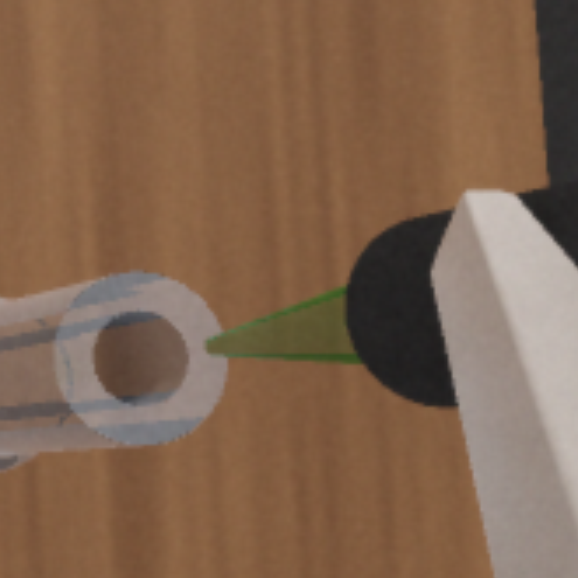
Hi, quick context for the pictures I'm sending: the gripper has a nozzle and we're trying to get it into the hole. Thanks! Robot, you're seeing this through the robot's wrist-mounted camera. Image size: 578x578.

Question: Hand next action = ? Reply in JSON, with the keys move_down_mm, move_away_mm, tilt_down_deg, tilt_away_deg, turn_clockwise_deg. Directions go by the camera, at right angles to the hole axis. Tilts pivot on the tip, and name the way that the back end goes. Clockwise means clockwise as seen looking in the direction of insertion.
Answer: {"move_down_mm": 0.0, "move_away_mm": 0.0, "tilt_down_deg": 0, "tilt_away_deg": 0, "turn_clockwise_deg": 0}
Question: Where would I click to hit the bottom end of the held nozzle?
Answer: (214, 346)
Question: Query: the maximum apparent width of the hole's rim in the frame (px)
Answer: 97
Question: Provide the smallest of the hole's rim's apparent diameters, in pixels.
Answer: 93
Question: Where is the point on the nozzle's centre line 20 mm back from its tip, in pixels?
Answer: (351, 324)
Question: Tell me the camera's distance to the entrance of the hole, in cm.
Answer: 20.4 cm
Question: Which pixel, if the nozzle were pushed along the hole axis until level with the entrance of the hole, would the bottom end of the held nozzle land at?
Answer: (140, 357)
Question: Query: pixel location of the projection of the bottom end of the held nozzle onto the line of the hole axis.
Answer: (214, 346)
